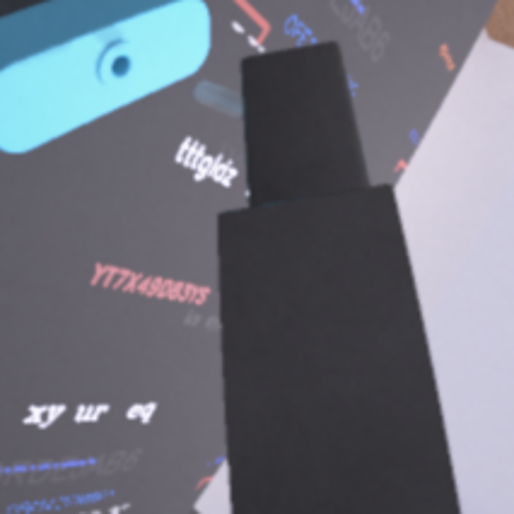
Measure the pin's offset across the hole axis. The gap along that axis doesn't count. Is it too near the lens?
No
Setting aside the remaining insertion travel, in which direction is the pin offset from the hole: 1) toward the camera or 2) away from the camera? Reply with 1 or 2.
2
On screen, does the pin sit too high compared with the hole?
Yes
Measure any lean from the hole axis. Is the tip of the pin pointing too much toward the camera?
No
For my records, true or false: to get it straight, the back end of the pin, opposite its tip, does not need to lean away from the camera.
False
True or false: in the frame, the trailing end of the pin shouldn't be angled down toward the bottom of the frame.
False
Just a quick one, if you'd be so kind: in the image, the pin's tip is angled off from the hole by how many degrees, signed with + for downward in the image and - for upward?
+4°
